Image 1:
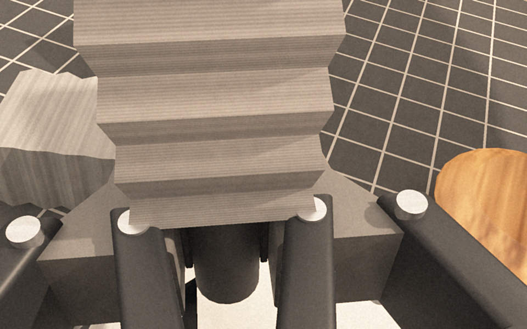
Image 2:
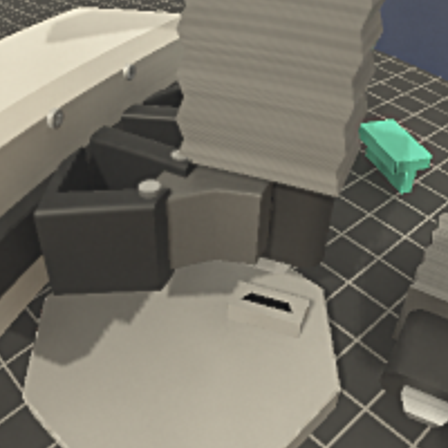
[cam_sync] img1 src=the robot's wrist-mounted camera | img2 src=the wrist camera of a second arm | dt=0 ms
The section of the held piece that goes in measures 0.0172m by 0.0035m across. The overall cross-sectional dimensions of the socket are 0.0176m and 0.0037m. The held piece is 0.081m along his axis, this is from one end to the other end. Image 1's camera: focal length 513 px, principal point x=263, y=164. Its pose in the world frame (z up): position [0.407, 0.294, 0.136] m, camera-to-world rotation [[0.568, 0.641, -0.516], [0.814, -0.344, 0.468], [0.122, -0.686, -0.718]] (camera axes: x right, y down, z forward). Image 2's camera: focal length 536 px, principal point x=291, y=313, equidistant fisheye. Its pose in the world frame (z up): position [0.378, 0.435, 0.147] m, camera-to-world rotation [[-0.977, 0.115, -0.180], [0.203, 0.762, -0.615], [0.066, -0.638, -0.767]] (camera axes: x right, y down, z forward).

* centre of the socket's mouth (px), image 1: x=189, y=307
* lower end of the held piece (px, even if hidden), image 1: x=226, y=254
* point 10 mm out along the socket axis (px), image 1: x=190, y=286
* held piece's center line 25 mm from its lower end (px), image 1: x=221, y=177
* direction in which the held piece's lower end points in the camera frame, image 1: [-0.02, 0.69, 0.73]
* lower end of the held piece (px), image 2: x=262, y=266
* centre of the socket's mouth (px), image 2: x=268, y=301
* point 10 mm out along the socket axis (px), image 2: x=269, y=280
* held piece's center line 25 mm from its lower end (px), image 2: x=269, y=189
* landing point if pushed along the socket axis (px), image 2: x=260, y=319
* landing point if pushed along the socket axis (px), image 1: x=219, y=306
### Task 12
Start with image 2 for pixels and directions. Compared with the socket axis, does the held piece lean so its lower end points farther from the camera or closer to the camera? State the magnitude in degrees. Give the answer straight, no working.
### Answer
6 degrees closer
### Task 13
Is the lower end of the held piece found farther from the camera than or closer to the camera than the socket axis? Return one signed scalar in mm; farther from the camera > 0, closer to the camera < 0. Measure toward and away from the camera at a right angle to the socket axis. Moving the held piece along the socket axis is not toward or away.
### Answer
-7.1
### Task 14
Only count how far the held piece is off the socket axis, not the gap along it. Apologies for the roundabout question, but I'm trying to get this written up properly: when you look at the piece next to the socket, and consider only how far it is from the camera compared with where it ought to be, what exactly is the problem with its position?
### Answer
It's too close to the camera
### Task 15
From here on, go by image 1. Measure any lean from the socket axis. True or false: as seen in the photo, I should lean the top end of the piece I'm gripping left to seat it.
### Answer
False
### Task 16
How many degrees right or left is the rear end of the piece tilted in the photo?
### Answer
6° left.
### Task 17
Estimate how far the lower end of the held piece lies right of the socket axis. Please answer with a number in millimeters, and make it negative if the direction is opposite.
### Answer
+7.4
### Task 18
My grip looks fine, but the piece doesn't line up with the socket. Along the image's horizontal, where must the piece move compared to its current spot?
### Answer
To the left of it.
